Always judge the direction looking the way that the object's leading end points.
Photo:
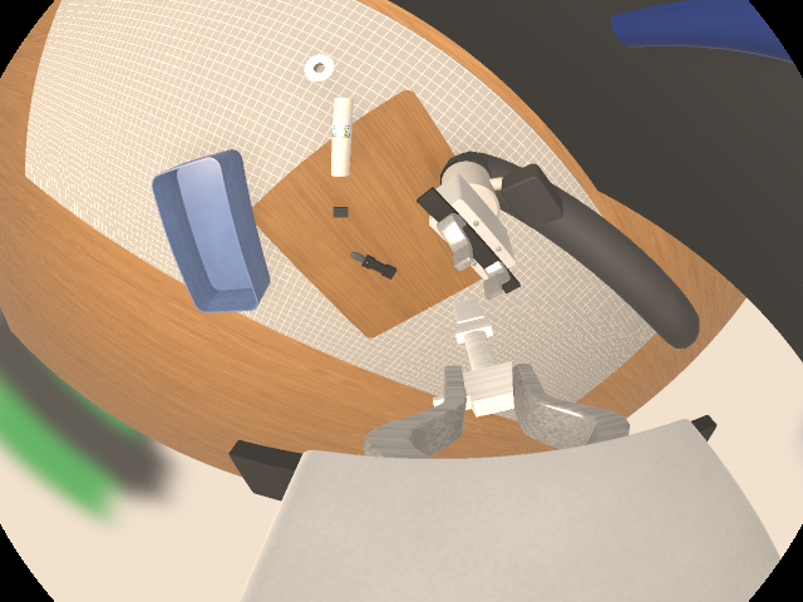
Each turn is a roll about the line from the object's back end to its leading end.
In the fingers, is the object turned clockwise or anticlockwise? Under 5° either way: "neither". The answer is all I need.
anticlockwise

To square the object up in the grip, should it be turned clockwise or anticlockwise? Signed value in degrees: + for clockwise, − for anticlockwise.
14
